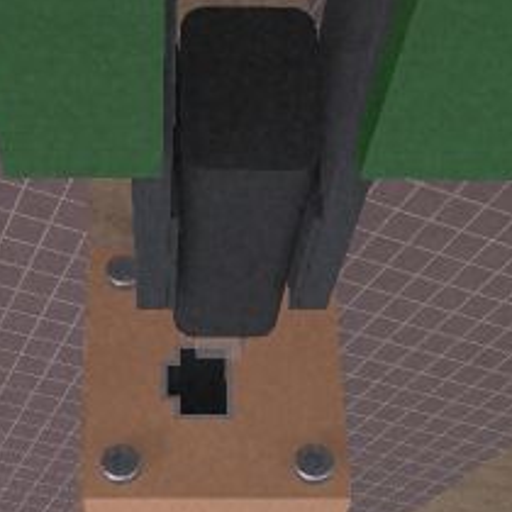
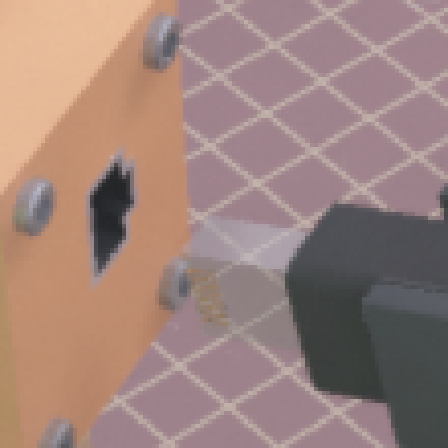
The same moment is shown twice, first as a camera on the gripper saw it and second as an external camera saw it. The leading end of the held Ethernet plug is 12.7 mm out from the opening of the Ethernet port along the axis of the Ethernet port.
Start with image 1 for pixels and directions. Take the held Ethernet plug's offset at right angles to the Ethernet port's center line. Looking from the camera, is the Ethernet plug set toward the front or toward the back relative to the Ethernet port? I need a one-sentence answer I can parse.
It is set toward the back.

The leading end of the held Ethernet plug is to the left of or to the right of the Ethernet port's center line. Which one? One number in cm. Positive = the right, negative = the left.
0.16

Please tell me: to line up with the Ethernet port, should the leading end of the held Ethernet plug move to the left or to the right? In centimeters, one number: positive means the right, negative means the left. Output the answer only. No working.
-0.16

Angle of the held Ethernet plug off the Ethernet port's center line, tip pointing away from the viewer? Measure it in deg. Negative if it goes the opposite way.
11

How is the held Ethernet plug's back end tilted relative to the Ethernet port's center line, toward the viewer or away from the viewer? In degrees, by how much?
Toward, 11 degrees
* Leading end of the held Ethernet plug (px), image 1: (218, 322)
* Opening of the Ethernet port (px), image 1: (203, 381)
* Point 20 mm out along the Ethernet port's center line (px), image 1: (208, 303)
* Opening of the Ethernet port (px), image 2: (107, 217)
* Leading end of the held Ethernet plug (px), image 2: (204, 274)
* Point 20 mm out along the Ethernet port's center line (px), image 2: (270, 272)
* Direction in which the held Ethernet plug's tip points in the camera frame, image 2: [-0.91, -0.21, 0.36]
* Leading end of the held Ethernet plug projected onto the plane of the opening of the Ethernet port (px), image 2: (101, 239)
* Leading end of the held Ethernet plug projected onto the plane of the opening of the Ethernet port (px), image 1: (214, 371)
